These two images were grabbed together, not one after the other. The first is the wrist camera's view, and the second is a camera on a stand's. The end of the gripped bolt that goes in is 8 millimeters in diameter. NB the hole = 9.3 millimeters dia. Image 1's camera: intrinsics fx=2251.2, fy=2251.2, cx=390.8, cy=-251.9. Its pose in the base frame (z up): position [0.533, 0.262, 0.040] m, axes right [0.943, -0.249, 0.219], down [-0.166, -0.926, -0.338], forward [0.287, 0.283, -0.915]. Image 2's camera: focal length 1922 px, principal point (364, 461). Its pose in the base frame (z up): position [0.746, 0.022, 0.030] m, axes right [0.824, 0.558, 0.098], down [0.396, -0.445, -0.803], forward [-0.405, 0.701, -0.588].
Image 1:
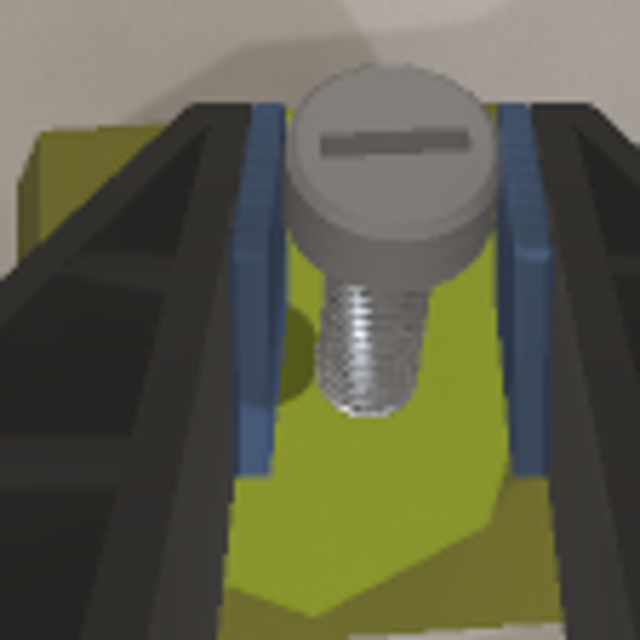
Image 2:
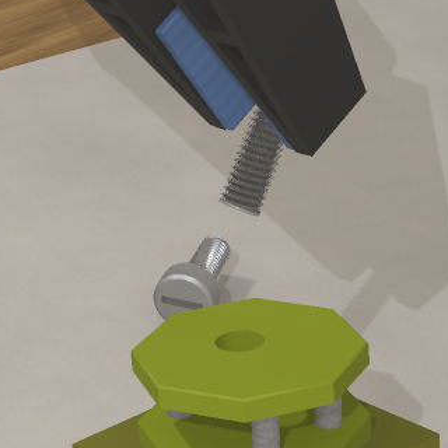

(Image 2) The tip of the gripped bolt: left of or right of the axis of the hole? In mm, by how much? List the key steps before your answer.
Leading end at (239, 208), hole at (239, 341)
Gap along the axis ≈ 29.8 mm
Pushed straight in, it lands at (248, 360)
Its miss has a component of 7.9 px right
Scale that way ≈ 5.39 px/mm
Offset = 7.9 / 5.39 = 1.5 mm
So: Right, 1.5 mm
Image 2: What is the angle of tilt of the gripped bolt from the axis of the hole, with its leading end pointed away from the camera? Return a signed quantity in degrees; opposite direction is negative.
-16
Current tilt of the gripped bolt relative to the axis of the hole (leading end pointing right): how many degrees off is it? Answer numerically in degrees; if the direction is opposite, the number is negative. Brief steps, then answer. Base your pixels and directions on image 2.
Leading end at (239, 208)
10 mm back along its center line: (259, 155)
If it were straight, that would be at (235, 154)
The difference has a component of 23.4 px right
At about 5.74 px/mm, that's 23.4 / 5.74 = 4.1 mm
Its rear end leans asin(4.1 / 10) = 24° that way, so its leading end points left
So: -24
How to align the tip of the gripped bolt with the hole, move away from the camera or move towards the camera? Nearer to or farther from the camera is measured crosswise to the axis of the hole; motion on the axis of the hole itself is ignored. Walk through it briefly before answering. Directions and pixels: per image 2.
Leading end at (239, 208), hole at (239, 341)
Gap along the axis ≈ 29.8 mm
Pushed straight in, it lands at (248, 360)
Its miss has a component of 20.2 px towards the camera
Scale that way ≈ 2.32 px/mm
Offset = 20.2 / 2.32 = 8.7 mm
So: Away
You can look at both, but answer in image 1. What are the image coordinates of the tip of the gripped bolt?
(366, 375)
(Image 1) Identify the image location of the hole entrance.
(268, 352)
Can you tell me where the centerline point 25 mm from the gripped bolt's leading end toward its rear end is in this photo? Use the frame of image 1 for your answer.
(391, 173)
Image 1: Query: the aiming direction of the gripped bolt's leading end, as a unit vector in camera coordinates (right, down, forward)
[-0.08, 0.74, 0.66]
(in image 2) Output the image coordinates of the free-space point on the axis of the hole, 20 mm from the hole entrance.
(233, 241)
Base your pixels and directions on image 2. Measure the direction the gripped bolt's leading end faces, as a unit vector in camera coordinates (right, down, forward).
[-0.36, 0.92, 0.18]
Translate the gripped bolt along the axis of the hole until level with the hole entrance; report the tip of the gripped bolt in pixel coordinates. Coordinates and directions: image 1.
(355, 399)
